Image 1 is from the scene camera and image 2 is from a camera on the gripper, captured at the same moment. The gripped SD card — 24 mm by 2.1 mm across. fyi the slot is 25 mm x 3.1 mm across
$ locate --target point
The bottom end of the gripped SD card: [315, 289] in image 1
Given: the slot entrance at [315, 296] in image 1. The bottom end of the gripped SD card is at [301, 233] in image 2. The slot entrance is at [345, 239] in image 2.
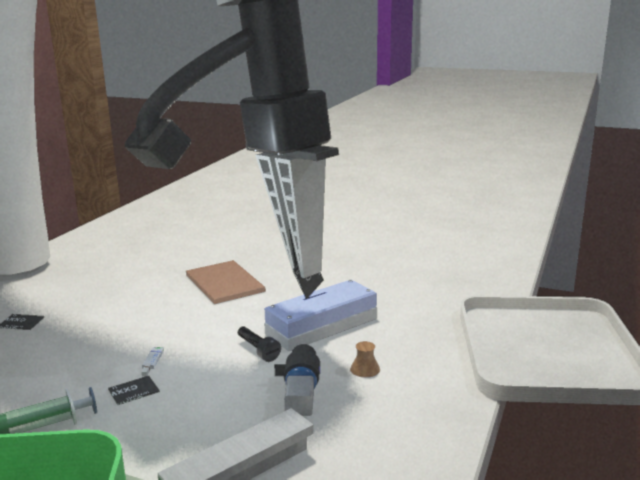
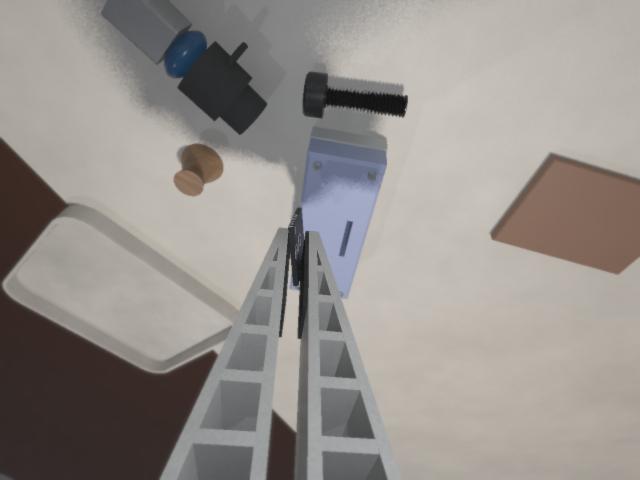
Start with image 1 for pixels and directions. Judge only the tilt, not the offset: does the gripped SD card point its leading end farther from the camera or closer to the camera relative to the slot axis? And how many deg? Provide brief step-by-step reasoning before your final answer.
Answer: Leading end at [315, 289]
10 mm back along its center line: [311, 280]
If it were straight, that would be at [314, 278]
The difference has a component of 1.2 px closer to the camera
At about 0.5 px/mm, that's 1.2 / 0.5 = 2.4 mm
Its tail end leans asin(2.4 / 10) = 14° that way, so its leading end points farther from the camera
So: 14° farther

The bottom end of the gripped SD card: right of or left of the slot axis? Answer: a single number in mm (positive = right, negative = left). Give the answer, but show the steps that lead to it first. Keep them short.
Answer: Leading end at [315, 289], slot at [315, 296]
Gap along the axis ≈ 19.1 mm
Pushed straight in, it lands at [315, 310]
Its miss has a component of 0.2 px right
Scale that way ≈ 1.17 px/mm
Offset = 0.2 / 1.17 = 0.2 mm
So: 0.2

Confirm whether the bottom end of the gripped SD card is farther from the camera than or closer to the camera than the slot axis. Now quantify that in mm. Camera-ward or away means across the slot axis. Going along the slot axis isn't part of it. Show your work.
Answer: Image 1: leading end at [315, 289], slot at [315, 296]
Image 2: leading end at [301, 233], slot at [345, 239]
Let g be the gap along the axis, d the offset away from image 1's camera, and s the offset to the right in image 1
s ≈ 0.2 mm
In image 1 it looks 5.3 mm out along the axis: 0.9 g + 0.43 d = 5.3
In image 2 it looks -20.3 mm across the axis (right is positive): 0.74 d - 0.67 s = -20.3
Solving: g = 18.9 mm, d = -27.3 mm
So: 27.3 mm closer

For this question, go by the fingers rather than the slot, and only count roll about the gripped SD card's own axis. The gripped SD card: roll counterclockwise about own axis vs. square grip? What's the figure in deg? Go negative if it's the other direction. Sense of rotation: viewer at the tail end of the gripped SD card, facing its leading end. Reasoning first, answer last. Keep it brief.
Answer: Across its leading end, its midline runs from [306, 299] to [323, 280]
Square in the fingers, that would run from [304, 298] to [325, 280]
So it's rolled about 11° counterclockwise
So: 11

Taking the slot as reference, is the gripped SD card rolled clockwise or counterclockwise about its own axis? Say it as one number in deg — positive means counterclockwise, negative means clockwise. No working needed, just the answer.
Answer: 13

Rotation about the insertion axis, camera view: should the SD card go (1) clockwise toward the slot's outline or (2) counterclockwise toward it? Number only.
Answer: 1
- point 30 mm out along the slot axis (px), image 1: [314, 264]
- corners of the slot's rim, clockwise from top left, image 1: [302, 299], [325, 291], [327, 292], [304, 300]
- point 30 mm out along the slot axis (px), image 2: [342, 281]
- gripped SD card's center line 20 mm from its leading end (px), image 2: [296, 247]
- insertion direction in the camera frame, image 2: [0.12, -0.65, 0.75]
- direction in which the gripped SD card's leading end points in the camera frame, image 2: [0.06, -0.30, 0.95]
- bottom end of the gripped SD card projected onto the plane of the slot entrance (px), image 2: [306, 208]

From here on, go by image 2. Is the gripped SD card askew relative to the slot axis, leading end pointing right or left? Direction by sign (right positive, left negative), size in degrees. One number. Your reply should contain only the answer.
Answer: 0

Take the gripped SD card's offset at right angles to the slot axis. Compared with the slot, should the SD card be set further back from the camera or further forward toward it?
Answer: Further back

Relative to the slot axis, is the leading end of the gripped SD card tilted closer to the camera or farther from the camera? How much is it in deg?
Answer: 23° farther

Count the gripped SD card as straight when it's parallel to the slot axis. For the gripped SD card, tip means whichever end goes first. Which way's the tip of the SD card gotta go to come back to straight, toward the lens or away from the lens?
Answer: Toward
